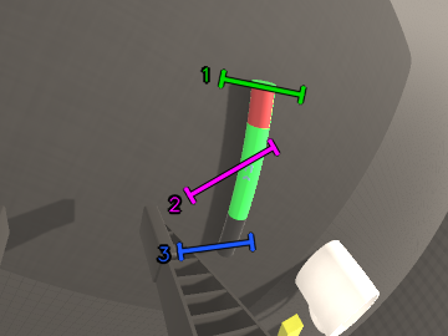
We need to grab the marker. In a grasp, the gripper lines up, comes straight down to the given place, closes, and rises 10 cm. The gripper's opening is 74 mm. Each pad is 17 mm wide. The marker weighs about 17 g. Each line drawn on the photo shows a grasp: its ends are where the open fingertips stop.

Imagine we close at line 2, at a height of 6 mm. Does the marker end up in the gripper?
Yes.
